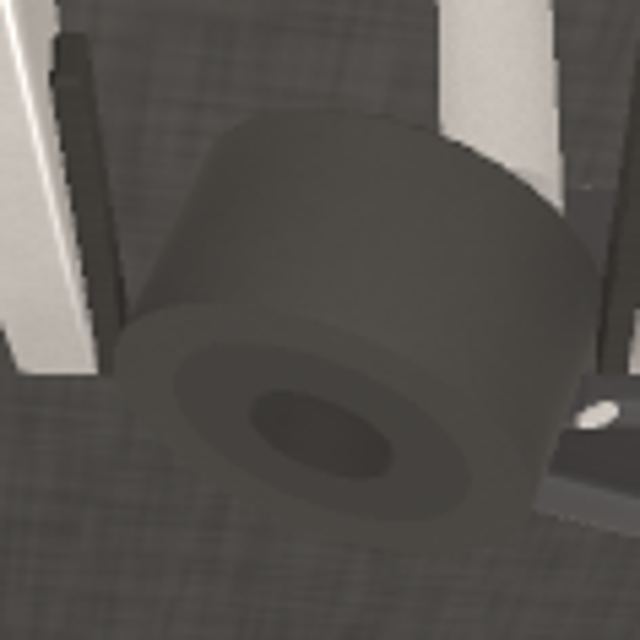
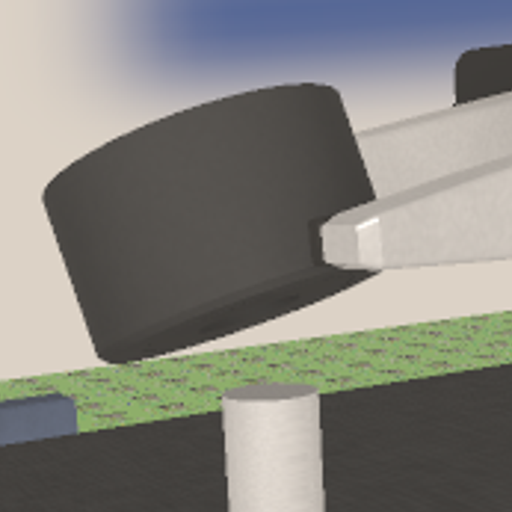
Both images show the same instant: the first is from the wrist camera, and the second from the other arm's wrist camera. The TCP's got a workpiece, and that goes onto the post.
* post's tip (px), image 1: (502, 206)
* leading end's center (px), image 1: (402, 240)
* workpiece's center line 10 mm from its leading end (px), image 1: (357, 348)
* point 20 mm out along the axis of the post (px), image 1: (511, 418)
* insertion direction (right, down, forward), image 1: [0.00, -0.83, 0.56]
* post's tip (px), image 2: (270, 391)
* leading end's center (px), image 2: (249, 314)
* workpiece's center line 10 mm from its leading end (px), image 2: (217, 222)
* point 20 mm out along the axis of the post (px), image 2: (258, 181)
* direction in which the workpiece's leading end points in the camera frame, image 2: [0.33, 0.94, -0.02]
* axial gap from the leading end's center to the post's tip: 6.5 mm
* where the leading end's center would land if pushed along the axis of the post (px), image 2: (253, 376)
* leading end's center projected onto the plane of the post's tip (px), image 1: (401, 173)

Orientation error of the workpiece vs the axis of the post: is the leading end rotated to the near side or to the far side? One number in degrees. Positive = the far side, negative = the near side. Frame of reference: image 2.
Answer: -13

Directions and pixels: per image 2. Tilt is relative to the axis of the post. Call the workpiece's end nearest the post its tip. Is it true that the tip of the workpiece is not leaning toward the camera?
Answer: No

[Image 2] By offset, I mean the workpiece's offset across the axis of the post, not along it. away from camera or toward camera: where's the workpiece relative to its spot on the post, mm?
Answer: away from camera, 8.7 mm

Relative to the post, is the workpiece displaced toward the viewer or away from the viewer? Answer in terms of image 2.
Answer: Away from the viewer

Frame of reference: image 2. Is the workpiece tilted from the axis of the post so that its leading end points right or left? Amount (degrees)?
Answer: right, 16 degrees

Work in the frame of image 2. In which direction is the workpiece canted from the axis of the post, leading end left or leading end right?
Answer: right
